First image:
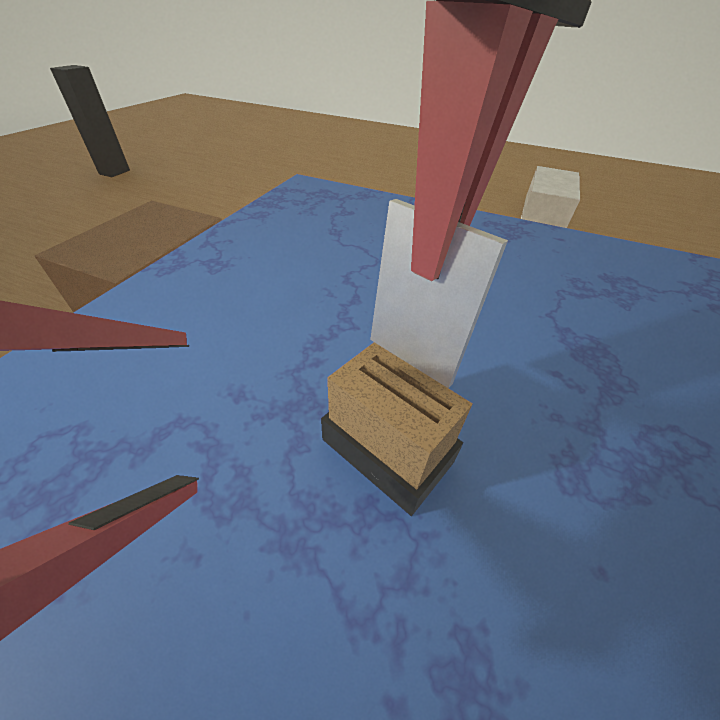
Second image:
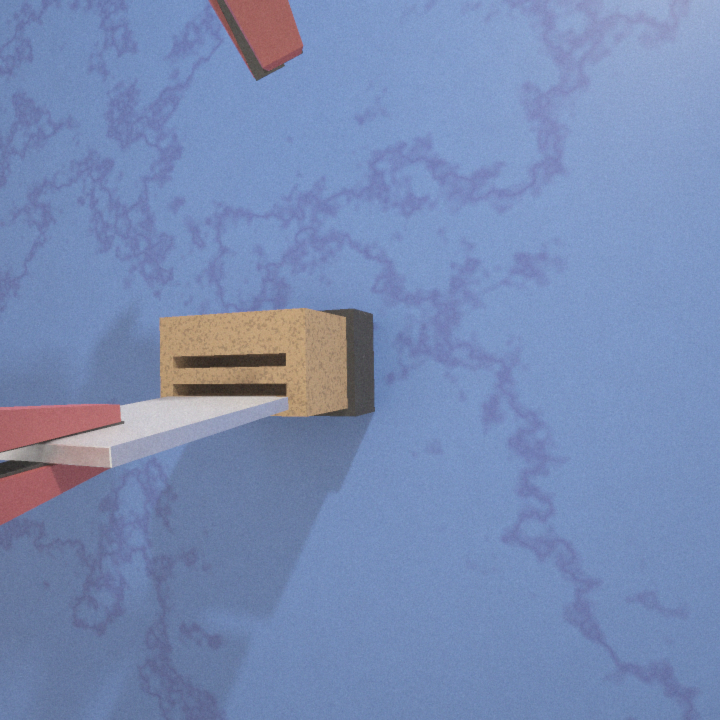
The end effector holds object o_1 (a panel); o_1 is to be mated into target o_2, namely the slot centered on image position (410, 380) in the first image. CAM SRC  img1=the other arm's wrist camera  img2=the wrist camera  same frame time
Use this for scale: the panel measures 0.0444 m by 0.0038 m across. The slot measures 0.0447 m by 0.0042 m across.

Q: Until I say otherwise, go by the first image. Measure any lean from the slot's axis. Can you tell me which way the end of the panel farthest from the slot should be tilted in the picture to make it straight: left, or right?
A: Left

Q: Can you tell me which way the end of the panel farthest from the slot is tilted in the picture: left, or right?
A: Right

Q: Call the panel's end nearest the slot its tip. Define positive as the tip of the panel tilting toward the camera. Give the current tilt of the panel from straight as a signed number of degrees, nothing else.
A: 4.1

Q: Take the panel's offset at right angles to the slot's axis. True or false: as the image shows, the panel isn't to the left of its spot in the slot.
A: False

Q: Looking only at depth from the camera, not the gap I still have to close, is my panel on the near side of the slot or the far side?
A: It's on the far side.
